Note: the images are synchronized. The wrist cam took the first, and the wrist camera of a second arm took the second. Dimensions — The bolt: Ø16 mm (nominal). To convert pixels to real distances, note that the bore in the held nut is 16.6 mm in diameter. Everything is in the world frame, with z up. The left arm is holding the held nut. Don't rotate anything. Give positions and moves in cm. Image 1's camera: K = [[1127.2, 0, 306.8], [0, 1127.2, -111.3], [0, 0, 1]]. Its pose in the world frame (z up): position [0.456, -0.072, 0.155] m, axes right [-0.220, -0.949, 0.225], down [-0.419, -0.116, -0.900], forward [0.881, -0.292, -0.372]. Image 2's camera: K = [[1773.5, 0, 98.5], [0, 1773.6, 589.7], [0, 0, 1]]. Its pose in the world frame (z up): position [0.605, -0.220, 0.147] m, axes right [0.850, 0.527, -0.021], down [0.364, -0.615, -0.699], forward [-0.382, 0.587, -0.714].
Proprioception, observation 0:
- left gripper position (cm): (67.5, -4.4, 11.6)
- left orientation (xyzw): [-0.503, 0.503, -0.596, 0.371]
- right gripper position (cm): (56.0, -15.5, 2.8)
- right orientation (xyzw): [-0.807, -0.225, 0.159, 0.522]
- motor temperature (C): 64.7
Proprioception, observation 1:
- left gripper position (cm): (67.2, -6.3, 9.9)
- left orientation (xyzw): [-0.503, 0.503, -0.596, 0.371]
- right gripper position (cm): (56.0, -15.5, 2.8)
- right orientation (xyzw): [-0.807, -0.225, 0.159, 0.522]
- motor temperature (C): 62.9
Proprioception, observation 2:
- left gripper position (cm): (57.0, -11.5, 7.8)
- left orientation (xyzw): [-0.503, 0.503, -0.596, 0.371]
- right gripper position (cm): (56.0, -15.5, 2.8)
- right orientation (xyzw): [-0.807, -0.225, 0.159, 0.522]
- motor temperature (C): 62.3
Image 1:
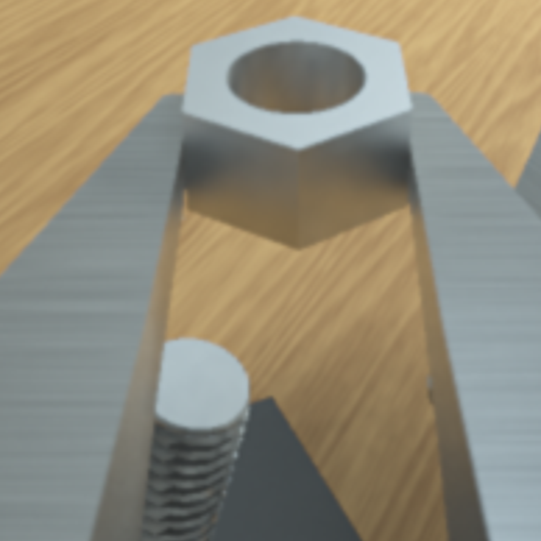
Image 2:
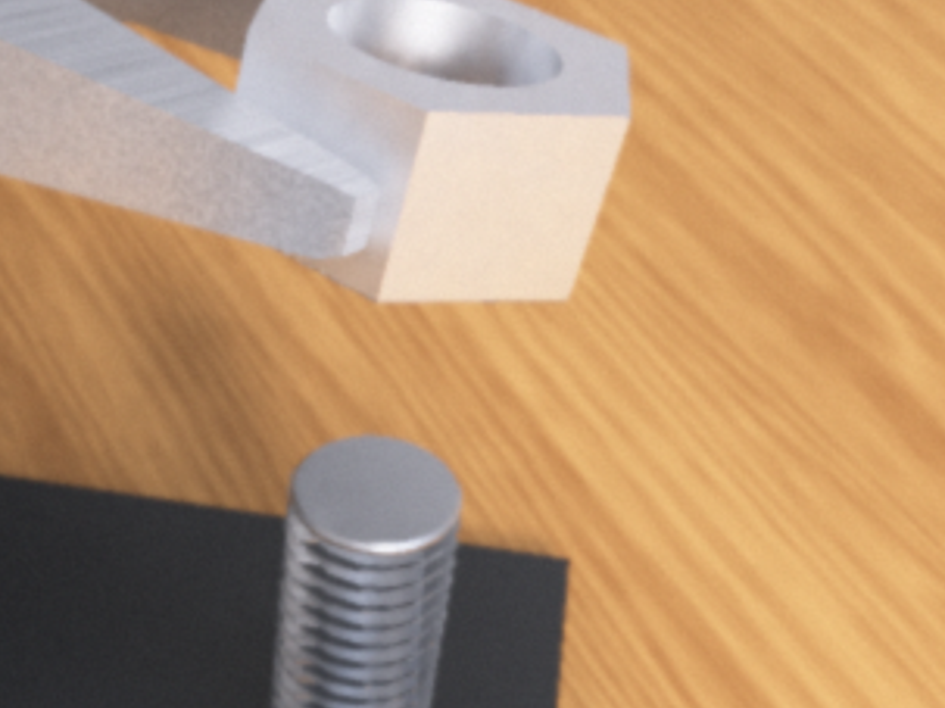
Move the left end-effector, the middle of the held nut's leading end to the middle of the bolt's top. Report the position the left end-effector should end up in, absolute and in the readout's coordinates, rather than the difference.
(56.8, -10.8, 4.5)
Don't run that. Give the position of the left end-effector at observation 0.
(67.5, -4.4, 11.6)
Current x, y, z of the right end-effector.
(56.0, -15.5, 2.8)
